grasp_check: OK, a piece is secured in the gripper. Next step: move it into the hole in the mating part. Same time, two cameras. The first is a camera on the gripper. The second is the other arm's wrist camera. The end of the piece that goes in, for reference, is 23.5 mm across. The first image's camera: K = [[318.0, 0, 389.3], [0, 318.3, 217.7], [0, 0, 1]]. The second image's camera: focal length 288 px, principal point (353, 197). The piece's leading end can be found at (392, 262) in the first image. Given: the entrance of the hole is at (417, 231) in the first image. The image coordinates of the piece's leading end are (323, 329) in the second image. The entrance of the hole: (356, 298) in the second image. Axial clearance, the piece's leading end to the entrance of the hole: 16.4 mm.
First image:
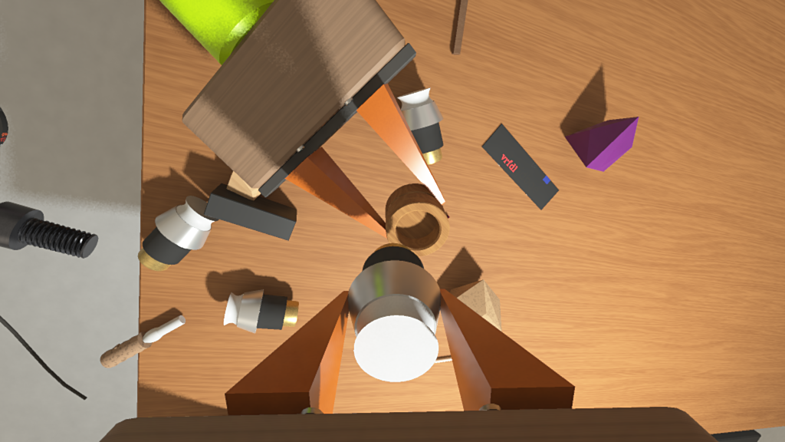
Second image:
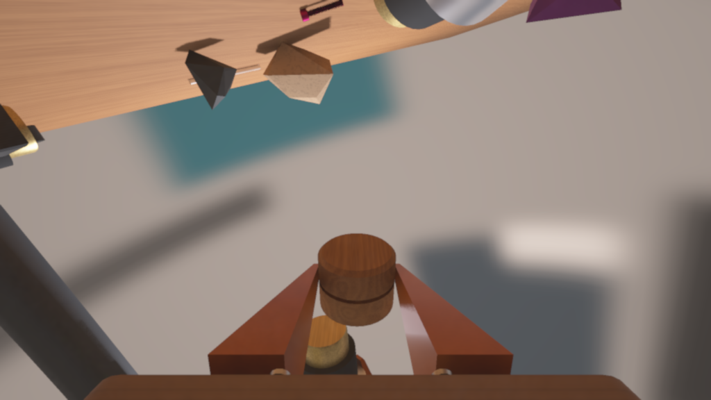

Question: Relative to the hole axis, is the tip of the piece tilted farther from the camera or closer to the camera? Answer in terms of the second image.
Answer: Farther
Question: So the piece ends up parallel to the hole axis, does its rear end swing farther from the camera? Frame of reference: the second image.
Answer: Yes
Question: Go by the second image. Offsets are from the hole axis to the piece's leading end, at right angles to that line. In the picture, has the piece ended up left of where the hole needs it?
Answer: Yes
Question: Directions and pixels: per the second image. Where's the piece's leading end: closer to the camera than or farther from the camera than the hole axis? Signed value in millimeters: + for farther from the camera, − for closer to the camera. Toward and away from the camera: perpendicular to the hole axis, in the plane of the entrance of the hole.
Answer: -1.8
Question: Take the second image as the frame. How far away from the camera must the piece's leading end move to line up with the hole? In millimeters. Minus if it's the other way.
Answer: 1.8
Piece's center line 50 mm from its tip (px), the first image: (395, 330)
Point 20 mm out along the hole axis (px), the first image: (422, 252)
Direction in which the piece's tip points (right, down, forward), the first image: [-0.01, -0.36, 0.93]
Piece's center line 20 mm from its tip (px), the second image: (327, 363)
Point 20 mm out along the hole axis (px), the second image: (356, 330)
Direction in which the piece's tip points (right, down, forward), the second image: [-0.08, -0.96, -0.25]
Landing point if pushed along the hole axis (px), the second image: (321, 302)
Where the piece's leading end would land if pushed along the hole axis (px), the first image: (391, 244)
